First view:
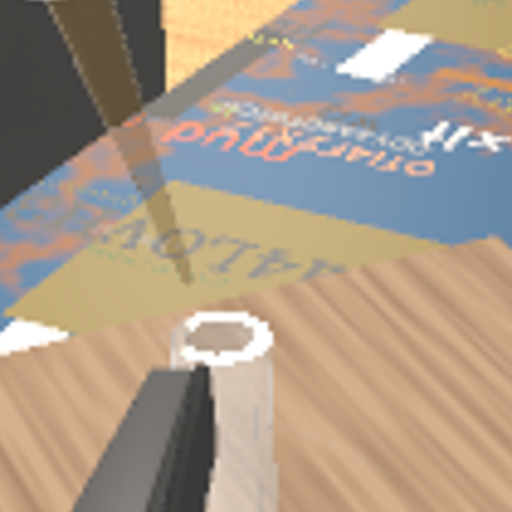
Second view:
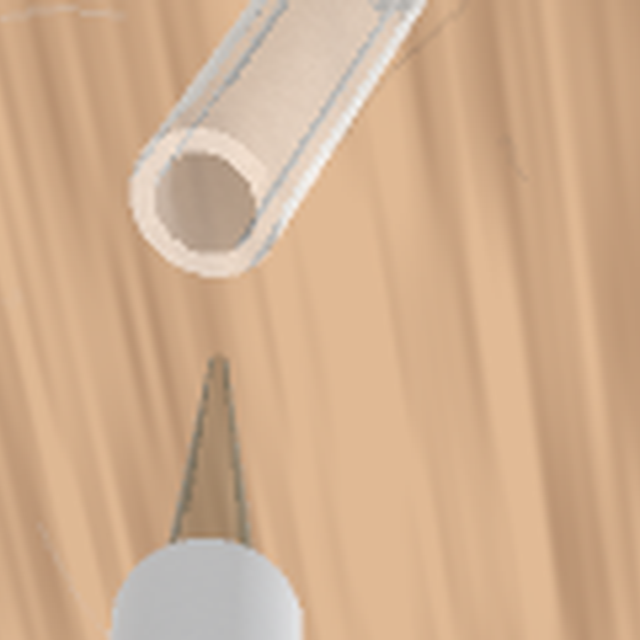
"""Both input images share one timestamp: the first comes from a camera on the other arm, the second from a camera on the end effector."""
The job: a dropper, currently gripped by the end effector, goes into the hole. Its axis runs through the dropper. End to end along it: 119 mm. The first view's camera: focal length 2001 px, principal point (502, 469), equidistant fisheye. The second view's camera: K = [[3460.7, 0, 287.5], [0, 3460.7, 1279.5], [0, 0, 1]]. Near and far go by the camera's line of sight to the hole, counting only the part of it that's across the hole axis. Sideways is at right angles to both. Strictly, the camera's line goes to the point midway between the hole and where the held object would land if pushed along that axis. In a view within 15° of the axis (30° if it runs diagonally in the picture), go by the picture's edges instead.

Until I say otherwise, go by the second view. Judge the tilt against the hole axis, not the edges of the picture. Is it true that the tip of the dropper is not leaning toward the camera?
Yes
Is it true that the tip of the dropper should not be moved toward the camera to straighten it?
No
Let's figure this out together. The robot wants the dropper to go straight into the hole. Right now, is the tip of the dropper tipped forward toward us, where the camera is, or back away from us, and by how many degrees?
Back away from us, 15 degrees.
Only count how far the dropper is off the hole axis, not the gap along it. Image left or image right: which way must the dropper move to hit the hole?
Image left
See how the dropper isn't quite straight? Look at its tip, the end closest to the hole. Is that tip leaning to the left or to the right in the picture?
Left
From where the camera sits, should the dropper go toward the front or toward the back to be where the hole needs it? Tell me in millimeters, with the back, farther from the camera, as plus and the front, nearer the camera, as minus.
-10 mm
